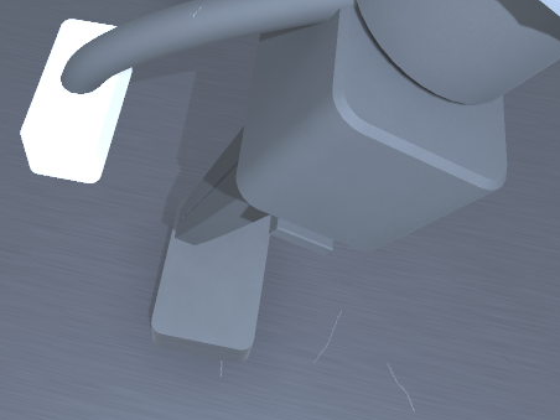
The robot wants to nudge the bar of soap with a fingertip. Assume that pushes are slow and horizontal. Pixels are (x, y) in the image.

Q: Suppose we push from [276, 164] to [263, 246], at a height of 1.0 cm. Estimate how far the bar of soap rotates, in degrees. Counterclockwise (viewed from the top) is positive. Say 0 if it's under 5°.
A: -14

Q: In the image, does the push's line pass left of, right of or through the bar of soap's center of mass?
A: Right of it

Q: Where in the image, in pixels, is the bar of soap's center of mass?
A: [212, 277]

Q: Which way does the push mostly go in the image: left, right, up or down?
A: down
